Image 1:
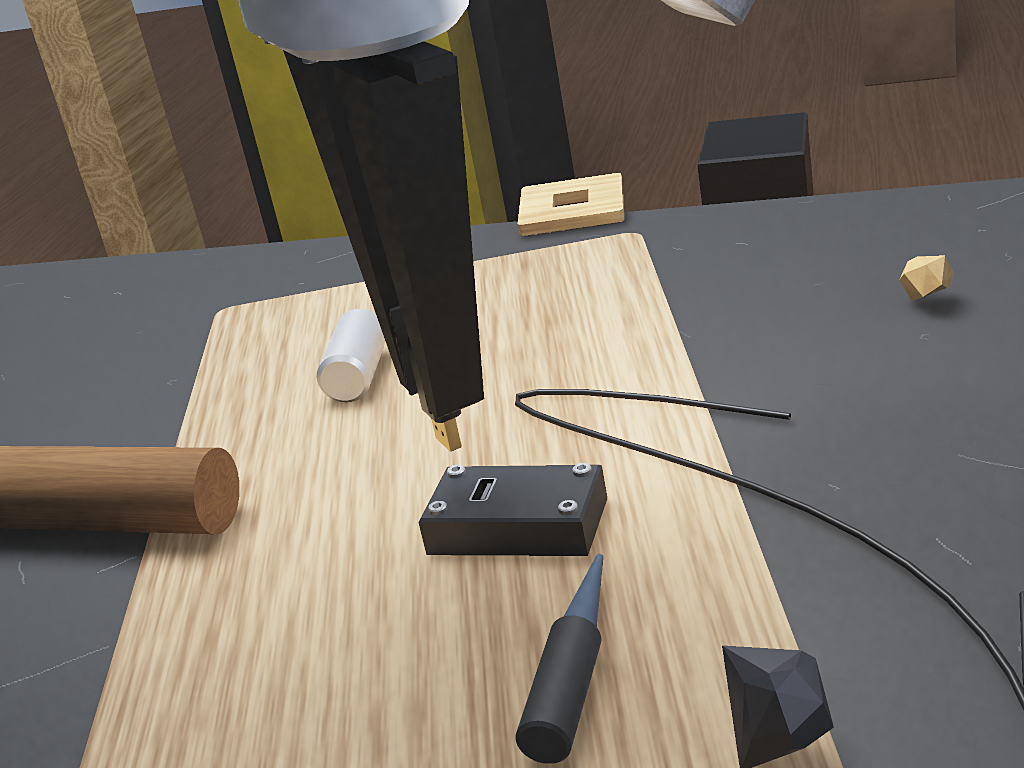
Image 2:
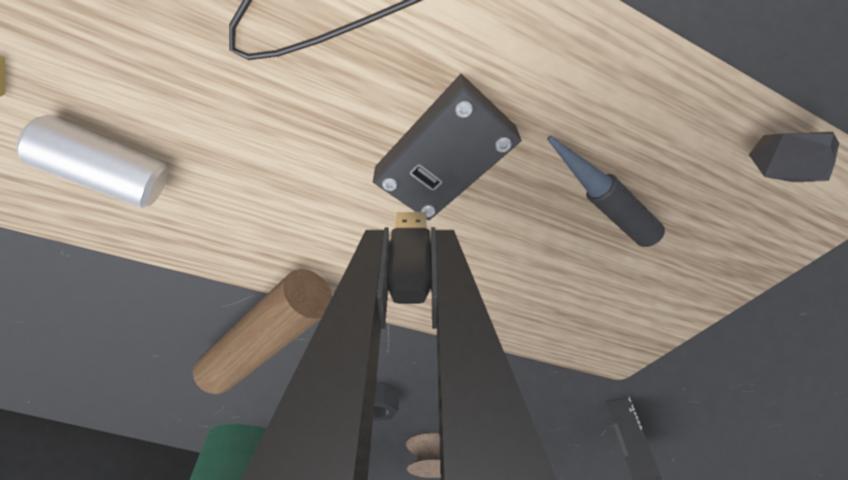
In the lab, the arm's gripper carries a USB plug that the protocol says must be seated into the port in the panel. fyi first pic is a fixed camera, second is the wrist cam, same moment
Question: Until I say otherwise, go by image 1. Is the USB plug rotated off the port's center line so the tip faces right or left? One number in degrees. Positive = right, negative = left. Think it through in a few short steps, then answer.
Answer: Tip at (449, 443)
10 mm back along its center line: (442, 417)
If it were straight, that would be at (443, 417)
The difference has a component of 0.1 px left
At about 3.05 px/mm, that's 0.1 / 3.05 = 0.0 mm
Its tail end leans asin(0.0 / 10) = 0° that way
Answer: 0
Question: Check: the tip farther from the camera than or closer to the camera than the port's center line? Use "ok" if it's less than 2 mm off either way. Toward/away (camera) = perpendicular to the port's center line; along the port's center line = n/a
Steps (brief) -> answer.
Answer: Image 1: tip at (449, 443), port at (482, 489)
Image 2: tip at (411, 216), port at (426, 177)
Let g be the gap along the axis, d the offset away from image 1's camera, and s the offset to the right in image 1
s ≈ -7.7 mm
In image 1 it looks 17.4 mm out along the axis: 0.85 g + 0.52 d = 17.4
In image 2 it looks -5.9 mm across the axis (right is positive): -0.94 d + 0.33 s = -5.9
Solving: g = 18.3 mm, d = 3.6 mm
Answer: farther
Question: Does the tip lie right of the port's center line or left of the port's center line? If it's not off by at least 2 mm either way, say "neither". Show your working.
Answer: Tip at (449, 443), port at (482, 489)
Gap along the axis ≈ 18.3 mm
Pushed straight in, it lands at (459, 489)
Its miss has a component of 22.8 px left
Scale that way ≈ 2.98 px/mm
Offset = 22.8 / 2.98 = 7.7 mm
Answer: left
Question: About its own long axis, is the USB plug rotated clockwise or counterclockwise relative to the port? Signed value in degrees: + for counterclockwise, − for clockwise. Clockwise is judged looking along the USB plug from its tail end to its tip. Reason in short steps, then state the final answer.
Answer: Across its tip, its midline runs from (442, 445) to (455, 440)
Matched to the port, that would run from (442, 443) to (455, 442)
So it's rolled about 41° counterclockwise
Answer: +41
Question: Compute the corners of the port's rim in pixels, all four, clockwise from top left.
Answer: (480, 479), (494, 479), (485, 499), (470, 500)
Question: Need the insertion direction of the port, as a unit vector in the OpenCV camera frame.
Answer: [0.17, 0.87, 0.47]
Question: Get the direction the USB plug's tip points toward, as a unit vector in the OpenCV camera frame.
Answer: [0.18, 0.87, 0.47]
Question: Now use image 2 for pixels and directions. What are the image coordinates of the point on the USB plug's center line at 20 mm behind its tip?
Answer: (410, 250)
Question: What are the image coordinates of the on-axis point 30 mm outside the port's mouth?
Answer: (426, 223)
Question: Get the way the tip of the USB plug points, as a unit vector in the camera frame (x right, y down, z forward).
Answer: [0.00, -0.68, 0.73]
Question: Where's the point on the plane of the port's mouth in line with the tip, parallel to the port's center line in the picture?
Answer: (412, 189)
